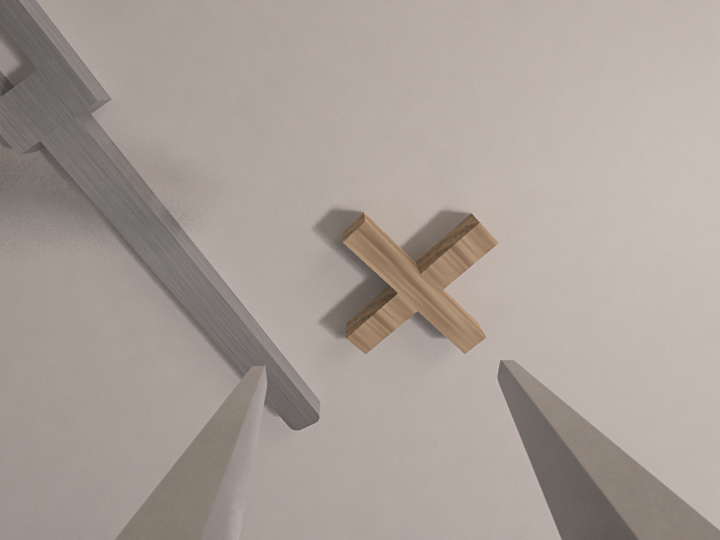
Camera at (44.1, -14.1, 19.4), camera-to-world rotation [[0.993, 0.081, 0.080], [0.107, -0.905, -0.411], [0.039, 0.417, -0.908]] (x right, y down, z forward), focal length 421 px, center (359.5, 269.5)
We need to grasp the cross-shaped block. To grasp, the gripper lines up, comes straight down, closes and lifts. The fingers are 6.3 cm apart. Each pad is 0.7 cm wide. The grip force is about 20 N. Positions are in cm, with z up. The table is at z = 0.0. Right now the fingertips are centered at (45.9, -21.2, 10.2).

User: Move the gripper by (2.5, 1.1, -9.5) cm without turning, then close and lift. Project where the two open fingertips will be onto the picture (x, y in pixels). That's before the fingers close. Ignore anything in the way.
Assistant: (354, 228) and (487, 226)

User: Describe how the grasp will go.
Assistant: A finger hits the cross-shaped block on the way in.
